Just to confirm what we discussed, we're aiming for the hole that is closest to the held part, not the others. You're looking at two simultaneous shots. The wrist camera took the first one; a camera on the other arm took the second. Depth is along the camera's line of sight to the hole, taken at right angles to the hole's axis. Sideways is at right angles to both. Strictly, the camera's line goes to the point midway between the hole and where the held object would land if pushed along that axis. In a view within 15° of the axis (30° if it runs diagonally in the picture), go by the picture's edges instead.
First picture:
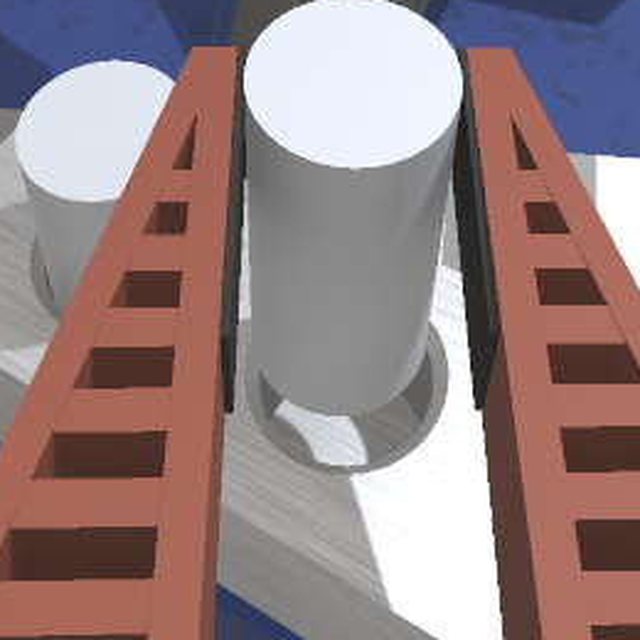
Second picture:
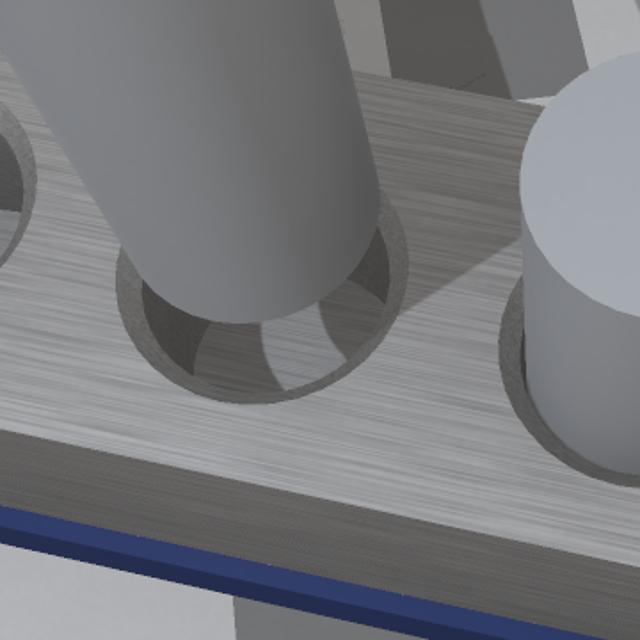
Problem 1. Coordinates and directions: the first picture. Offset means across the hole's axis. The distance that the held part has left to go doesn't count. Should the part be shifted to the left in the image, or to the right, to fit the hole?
It should be shifted to the right.

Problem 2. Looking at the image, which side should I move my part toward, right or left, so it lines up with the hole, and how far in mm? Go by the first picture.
Right, 1 mm

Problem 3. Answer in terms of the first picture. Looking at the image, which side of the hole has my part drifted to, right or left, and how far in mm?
Left, 1 mm
